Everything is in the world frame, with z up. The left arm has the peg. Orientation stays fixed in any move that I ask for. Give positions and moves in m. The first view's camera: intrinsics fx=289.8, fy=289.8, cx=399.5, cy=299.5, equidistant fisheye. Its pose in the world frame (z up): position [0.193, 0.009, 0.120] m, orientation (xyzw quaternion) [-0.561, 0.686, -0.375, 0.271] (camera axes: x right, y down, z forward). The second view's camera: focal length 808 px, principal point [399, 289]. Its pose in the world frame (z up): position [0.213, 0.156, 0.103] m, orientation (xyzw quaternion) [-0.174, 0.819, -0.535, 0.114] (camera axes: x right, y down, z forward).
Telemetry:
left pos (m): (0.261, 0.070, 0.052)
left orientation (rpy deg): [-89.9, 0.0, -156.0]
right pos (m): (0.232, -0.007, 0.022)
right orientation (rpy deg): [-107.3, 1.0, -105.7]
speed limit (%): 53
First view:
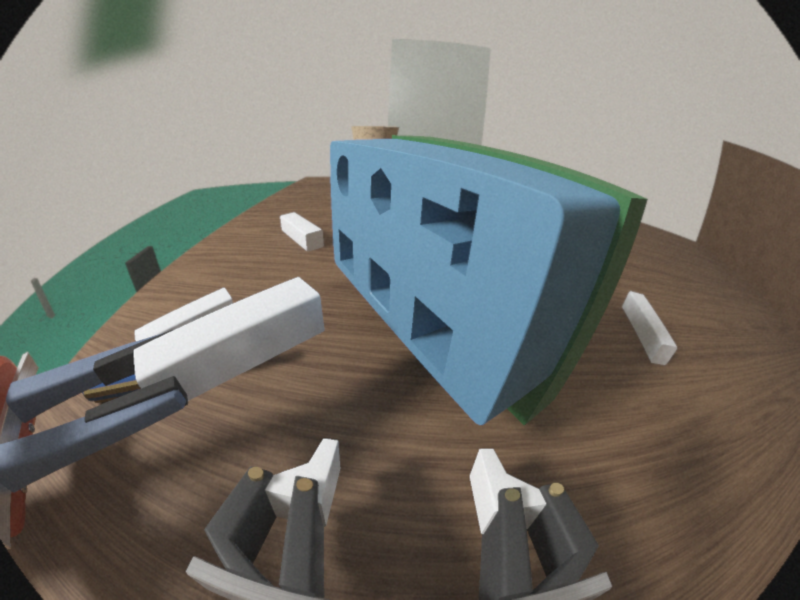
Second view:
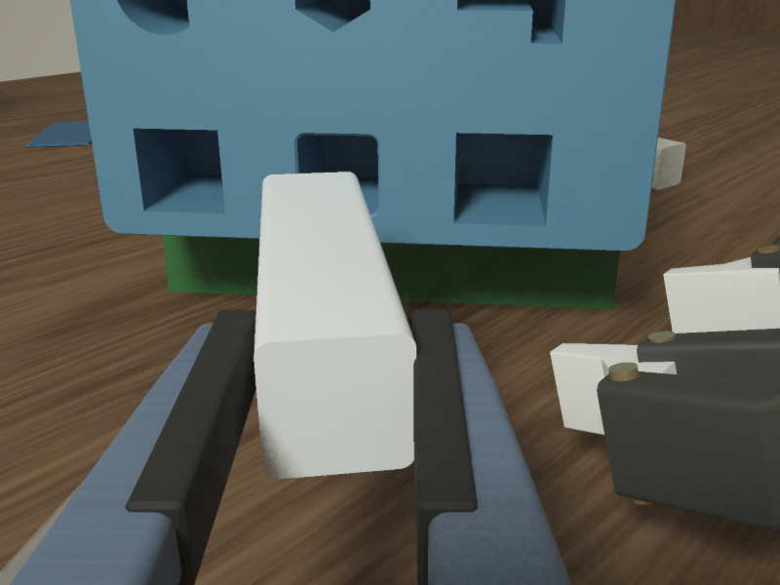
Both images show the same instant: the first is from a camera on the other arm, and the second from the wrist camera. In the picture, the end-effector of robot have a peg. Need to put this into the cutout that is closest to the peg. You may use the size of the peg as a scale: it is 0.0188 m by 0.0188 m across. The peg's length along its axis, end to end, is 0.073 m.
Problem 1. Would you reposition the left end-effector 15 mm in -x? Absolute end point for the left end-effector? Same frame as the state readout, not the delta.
(0.246, 0.070, 0.052)

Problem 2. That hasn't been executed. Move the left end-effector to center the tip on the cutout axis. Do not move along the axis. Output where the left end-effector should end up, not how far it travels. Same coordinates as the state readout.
(0.261, 0.070, 0.052)
